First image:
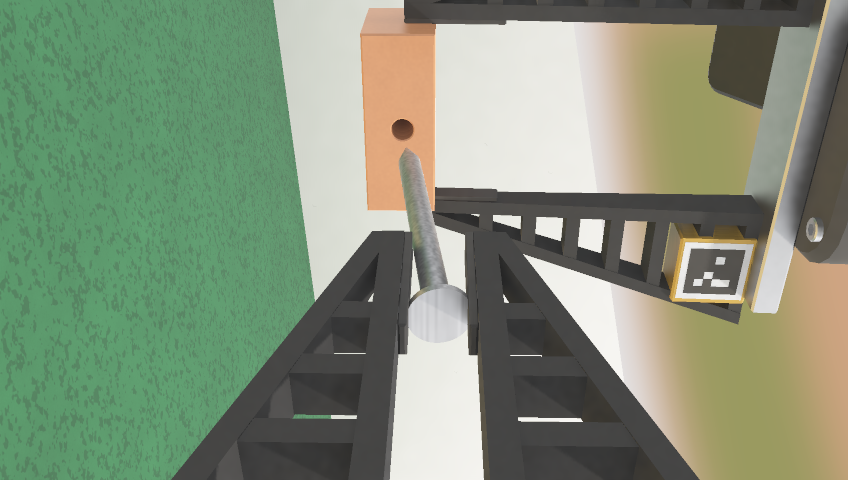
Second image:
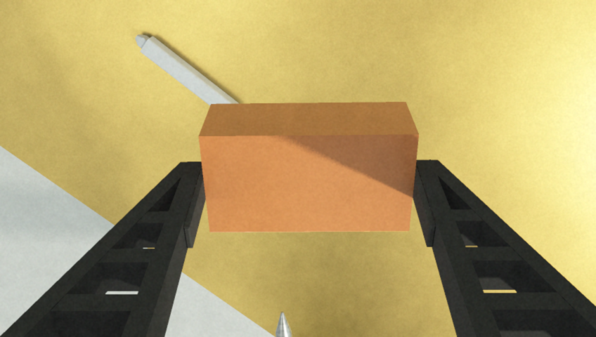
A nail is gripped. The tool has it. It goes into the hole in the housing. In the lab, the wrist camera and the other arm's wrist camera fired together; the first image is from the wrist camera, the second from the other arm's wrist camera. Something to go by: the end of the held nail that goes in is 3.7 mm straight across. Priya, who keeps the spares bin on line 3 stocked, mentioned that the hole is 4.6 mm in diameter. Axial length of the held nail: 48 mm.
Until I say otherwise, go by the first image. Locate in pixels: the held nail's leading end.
[406, 149]
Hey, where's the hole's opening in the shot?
[402, 130]
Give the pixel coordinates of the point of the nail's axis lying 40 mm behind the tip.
[432, 277]
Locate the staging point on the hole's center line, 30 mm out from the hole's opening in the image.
[394, 194]
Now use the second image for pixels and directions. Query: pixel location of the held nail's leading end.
[282, 312]
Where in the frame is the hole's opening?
[311, 213]
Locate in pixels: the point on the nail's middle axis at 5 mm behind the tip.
[283, 330]
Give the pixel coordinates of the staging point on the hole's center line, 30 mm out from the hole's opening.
[311, 320]
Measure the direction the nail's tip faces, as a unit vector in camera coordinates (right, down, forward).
[-0.04, -0.92, -0.38]
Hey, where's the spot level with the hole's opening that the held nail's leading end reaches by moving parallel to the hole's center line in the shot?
[278, 219]
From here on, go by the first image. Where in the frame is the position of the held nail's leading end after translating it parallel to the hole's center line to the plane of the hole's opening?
[411, 99]
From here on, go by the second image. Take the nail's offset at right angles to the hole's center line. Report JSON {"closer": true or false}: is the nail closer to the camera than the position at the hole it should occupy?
{"closer": true}
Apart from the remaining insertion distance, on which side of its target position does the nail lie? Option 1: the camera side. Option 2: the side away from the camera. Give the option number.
1
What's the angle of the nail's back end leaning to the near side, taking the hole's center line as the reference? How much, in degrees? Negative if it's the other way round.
7
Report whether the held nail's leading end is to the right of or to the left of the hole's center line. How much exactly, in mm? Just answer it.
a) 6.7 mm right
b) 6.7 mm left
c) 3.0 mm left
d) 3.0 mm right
b
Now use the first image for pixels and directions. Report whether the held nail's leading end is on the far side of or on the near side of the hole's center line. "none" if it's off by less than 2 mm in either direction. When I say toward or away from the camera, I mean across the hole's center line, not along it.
Near side
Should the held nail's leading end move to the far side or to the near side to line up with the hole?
Far side
